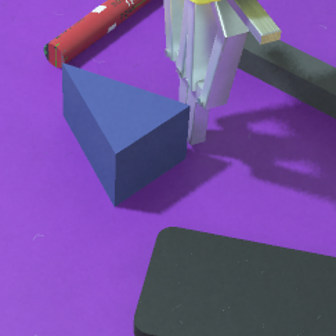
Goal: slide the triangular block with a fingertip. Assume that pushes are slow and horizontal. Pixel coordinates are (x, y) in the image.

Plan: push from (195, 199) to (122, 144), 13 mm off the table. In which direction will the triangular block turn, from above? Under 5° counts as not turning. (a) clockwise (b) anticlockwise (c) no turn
c
